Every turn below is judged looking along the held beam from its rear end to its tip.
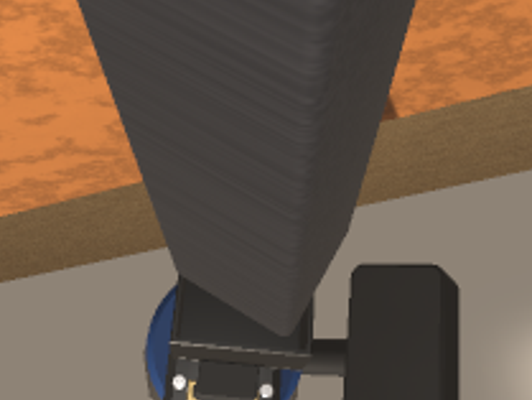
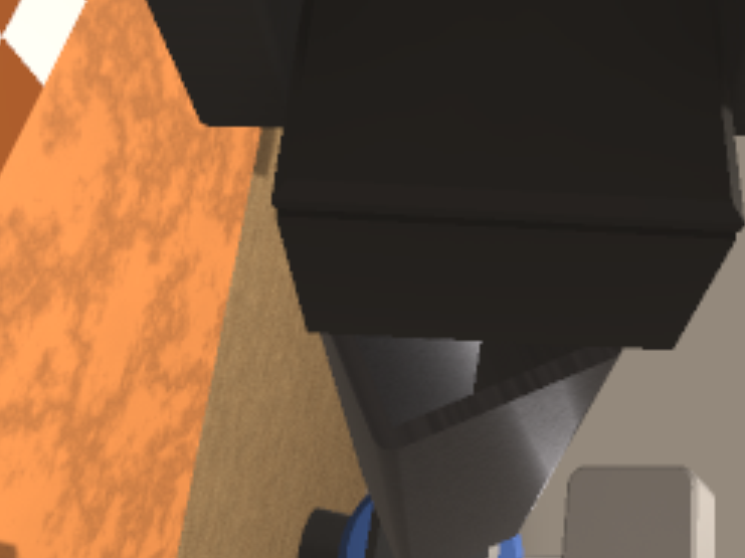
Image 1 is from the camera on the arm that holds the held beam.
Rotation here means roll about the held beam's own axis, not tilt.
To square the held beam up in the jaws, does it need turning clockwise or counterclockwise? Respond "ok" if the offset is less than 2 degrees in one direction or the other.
counterclockwise
